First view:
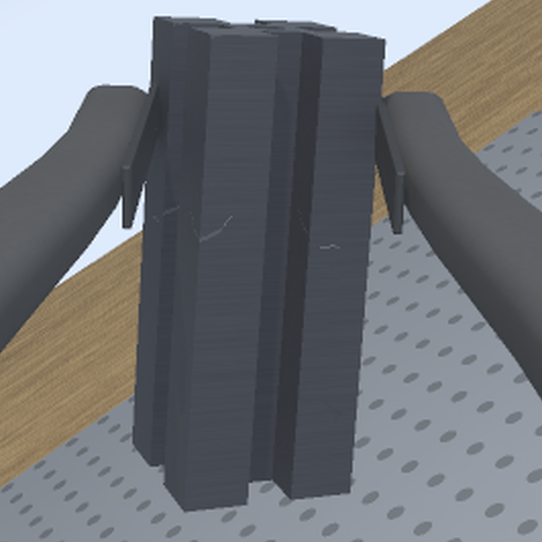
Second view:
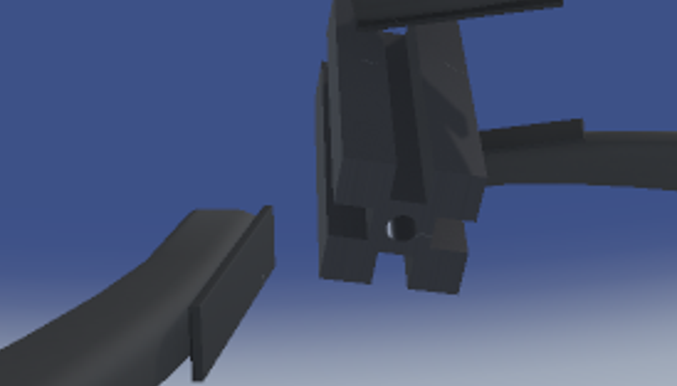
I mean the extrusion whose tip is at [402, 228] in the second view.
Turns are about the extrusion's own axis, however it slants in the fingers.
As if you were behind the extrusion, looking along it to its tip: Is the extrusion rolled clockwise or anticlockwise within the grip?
Anticlockwise
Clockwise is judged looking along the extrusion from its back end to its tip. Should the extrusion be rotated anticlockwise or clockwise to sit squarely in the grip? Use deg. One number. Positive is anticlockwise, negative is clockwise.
-22
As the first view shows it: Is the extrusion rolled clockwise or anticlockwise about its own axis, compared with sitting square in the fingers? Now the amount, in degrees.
22° anticlockwise
